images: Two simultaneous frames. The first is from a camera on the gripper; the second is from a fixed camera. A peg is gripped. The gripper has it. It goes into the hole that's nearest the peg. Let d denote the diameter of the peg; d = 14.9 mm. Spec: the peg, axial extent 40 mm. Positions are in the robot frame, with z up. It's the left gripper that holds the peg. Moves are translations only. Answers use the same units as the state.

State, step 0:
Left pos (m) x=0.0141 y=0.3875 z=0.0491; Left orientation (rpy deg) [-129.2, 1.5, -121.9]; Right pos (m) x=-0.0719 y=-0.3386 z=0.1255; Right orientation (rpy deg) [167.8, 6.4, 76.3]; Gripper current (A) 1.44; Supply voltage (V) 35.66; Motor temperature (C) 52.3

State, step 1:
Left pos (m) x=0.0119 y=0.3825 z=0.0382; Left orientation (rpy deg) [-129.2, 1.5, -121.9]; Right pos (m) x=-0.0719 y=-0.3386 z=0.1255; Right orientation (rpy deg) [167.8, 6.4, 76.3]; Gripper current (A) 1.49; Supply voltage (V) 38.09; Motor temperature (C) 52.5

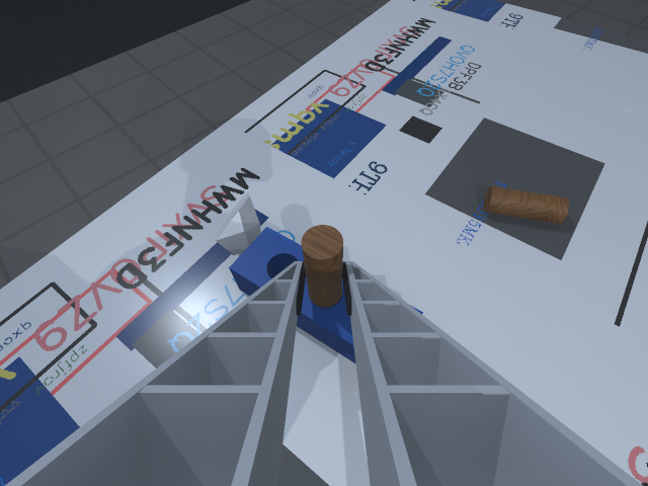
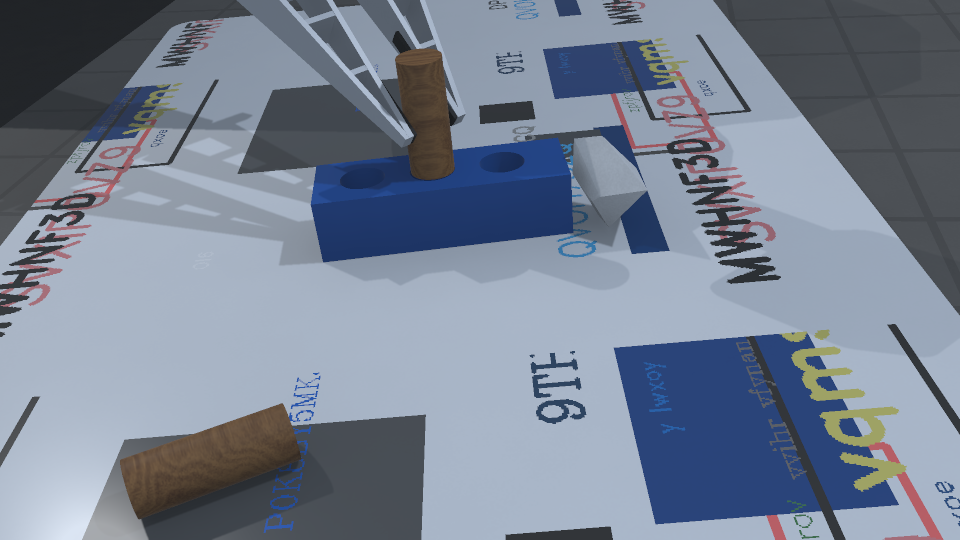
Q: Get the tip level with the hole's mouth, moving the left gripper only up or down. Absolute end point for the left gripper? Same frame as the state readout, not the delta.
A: x=0.0119 y=0.3825 z=0.0380
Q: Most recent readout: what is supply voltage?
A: 38.09 V
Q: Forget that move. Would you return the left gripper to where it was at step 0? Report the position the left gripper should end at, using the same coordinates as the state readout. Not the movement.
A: x=0.0141 y=0.3875 z=0.0491
